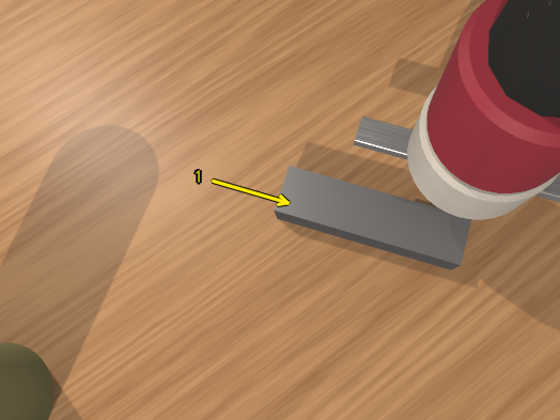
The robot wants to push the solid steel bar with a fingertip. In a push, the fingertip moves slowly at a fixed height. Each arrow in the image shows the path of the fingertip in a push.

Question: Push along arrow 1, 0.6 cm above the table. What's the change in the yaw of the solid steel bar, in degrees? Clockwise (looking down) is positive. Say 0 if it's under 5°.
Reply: 0
